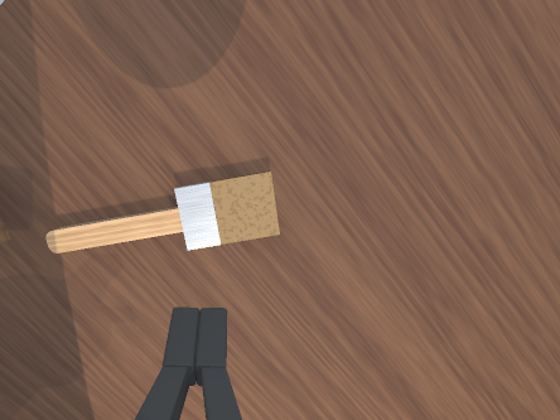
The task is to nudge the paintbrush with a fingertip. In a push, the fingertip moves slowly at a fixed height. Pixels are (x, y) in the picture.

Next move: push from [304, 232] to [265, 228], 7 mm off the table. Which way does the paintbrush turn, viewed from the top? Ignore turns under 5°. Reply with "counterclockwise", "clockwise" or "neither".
neither
